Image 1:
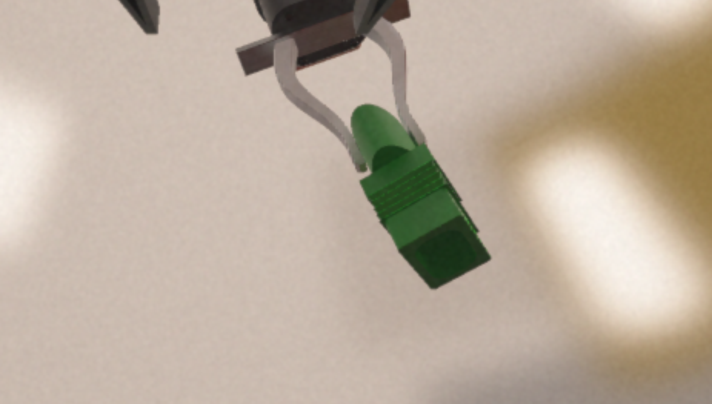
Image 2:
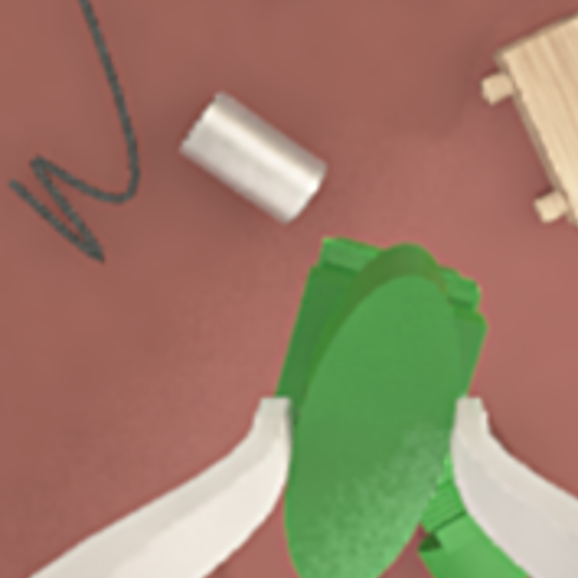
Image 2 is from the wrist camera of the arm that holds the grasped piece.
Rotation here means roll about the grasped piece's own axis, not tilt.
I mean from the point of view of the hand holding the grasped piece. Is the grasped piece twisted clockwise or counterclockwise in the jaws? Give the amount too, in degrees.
16° clockwise
